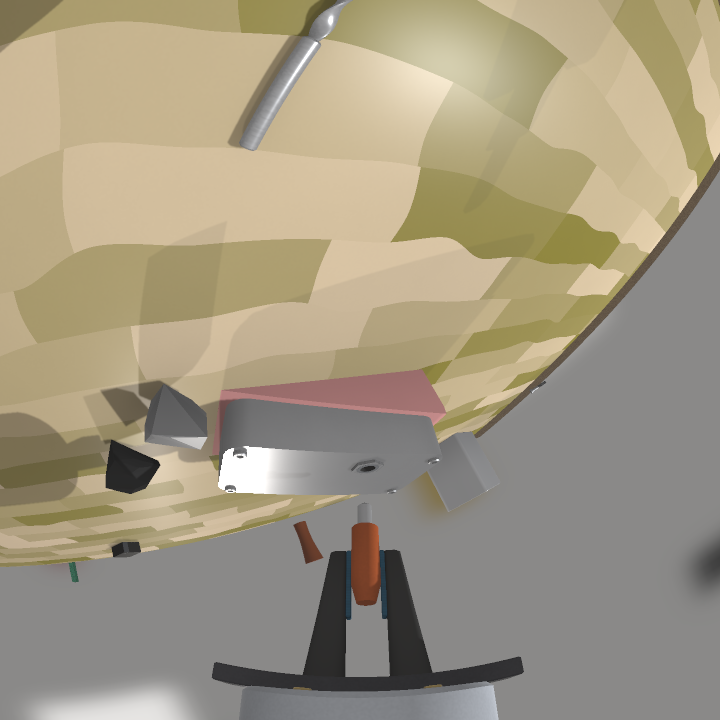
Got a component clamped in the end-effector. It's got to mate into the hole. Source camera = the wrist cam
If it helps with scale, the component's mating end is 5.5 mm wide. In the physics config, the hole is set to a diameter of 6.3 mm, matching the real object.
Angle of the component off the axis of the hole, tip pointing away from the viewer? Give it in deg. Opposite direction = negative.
20
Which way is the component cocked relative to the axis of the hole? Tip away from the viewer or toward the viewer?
Away
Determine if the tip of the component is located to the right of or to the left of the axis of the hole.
Left
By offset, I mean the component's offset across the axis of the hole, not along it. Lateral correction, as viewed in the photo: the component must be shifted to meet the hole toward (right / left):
Right
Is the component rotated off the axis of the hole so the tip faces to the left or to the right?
Right
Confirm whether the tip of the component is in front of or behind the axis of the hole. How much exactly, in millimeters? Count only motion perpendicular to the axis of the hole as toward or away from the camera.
Behind, 1 mm
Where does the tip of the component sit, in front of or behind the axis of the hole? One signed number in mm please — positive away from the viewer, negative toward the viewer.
1
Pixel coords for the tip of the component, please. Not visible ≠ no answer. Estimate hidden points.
[364, 505]
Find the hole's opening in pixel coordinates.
[367, 468]
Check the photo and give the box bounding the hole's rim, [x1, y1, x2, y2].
[360, 465, 375, 471]
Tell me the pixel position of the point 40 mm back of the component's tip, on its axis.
[366, 601]
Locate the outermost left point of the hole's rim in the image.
[360, 470]
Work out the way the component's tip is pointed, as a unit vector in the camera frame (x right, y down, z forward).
[-0.01, -0.53, 0.85]
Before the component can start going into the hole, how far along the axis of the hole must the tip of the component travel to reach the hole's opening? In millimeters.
15 mm
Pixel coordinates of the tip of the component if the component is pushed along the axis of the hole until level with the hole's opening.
[358, 471]
